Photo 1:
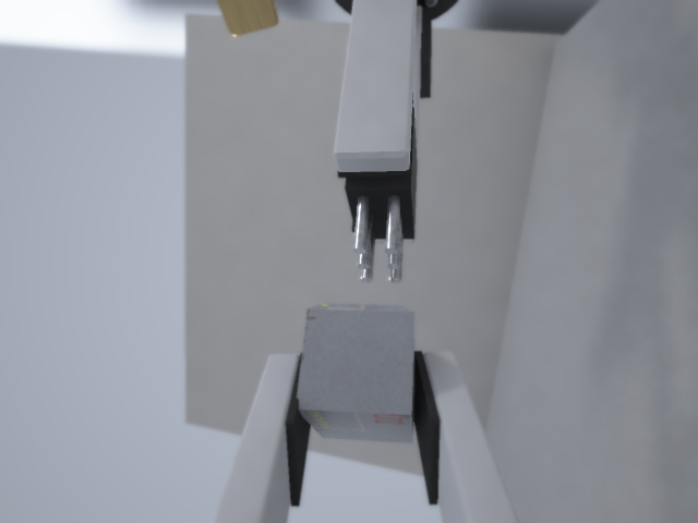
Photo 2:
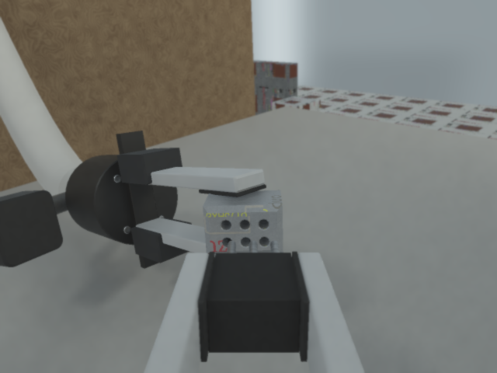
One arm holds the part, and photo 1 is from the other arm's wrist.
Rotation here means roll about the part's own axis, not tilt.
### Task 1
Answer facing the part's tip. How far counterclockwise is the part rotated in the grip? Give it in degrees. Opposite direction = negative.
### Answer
0
